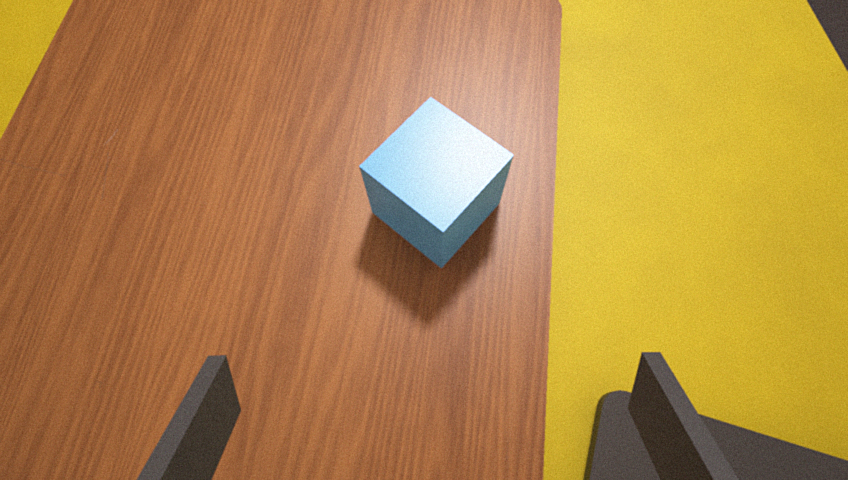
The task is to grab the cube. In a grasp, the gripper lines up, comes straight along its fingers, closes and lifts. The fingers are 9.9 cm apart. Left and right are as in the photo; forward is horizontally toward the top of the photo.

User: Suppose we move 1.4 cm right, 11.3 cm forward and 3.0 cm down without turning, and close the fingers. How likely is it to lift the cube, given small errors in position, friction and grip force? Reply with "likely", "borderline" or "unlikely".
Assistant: unlikely
